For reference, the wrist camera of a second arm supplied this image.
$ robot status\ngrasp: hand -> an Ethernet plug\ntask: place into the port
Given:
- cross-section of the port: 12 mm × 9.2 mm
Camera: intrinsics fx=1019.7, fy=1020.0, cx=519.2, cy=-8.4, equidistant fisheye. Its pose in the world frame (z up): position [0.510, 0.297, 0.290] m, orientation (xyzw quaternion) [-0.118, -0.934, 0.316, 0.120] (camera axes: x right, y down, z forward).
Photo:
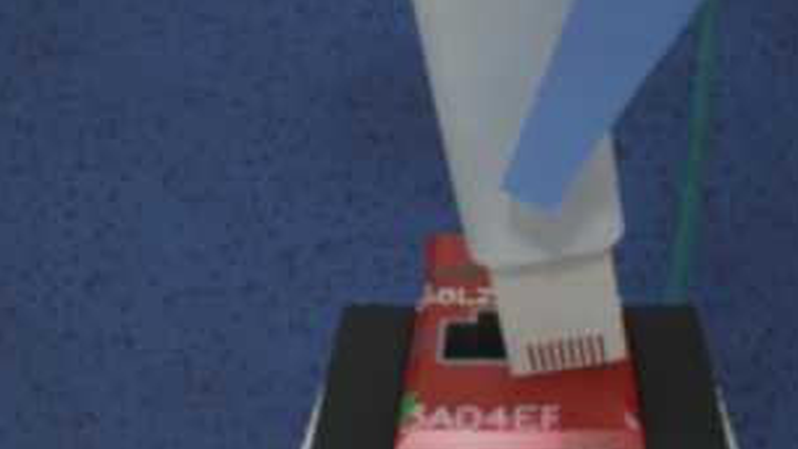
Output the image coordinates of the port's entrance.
(499, 341)

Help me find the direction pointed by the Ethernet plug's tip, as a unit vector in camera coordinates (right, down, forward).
[0.16, 0.93, 0.33]

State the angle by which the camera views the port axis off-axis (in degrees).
54

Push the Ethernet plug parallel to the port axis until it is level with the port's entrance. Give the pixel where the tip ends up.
(567, 357)

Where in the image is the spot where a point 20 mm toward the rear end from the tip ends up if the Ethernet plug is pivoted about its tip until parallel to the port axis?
(571, 179)

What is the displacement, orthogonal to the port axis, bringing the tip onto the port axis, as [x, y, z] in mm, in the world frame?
[5.7, -4.4, -2.8]

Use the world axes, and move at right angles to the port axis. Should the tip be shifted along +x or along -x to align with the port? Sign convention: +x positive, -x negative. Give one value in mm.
5.7

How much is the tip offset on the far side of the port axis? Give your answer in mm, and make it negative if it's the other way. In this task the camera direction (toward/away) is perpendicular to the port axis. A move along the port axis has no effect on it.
-2.9

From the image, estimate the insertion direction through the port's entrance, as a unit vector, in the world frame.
[0.05, 0.58, -0.81]

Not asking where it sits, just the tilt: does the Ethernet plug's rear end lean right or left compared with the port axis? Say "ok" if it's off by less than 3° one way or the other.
left

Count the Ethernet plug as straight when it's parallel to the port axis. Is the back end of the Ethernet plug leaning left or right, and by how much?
Left, 9°

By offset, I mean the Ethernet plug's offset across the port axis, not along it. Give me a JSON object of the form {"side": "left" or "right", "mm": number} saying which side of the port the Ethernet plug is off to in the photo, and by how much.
{"side": "right", "mm": 7.1}

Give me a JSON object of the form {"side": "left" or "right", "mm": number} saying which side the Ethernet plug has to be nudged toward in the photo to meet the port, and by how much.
{"side": "left", "mm": 7.1}

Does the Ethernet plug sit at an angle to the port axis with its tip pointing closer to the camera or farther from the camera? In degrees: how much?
3° farther

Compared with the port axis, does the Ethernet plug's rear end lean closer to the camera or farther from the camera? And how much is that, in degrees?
3° closer

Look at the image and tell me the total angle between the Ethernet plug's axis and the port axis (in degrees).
10
